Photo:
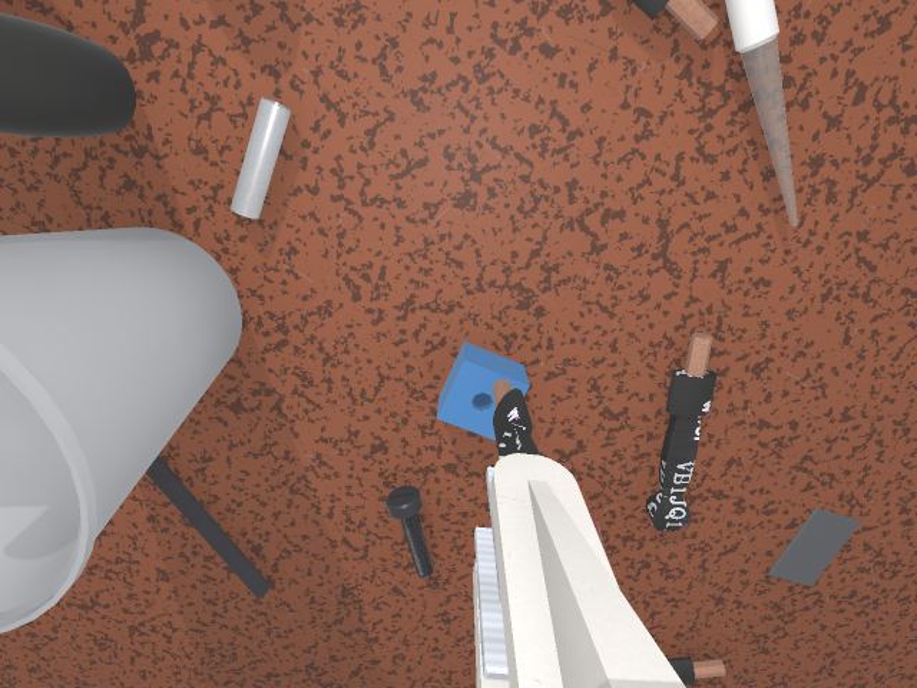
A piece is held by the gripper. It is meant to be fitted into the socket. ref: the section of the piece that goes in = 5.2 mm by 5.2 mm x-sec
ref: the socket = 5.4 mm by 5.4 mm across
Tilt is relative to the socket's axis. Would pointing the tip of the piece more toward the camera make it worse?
Yes

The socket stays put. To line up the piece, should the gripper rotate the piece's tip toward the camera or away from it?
Rotate the tip 3° away from the camera.

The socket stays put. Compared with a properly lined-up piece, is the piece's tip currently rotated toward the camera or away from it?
The tip is rotated 3° toward the camera.

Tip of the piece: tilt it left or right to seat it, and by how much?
Right by 2°

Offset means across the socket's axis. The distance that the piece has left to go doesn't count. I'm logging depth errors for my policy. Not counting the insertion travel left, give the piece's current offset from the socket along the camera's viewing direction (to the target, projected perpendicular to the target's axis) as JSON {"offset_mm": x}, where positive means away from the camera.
{"offset_mm": -5.0}

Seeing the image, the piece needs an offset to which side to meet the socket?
The left
